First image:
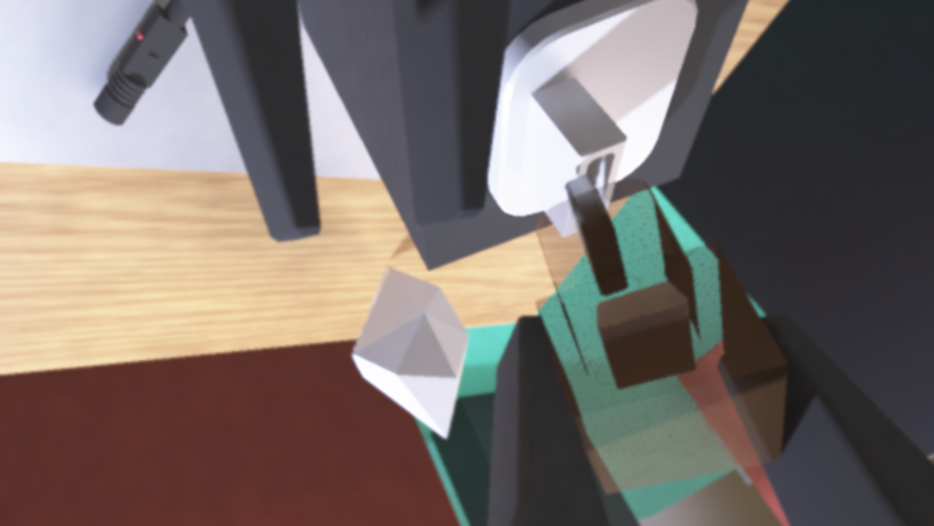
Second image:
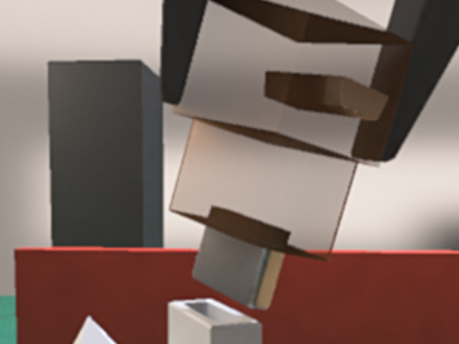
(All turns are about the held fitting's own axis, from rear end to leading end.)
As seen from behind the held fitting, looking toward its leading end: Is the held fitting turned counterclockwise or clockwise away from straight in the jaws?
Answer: Counterclockwise
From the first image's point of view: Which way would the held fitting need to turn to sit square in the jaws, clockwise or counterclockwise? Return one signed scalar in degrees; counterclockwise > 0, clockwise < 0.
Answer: -31
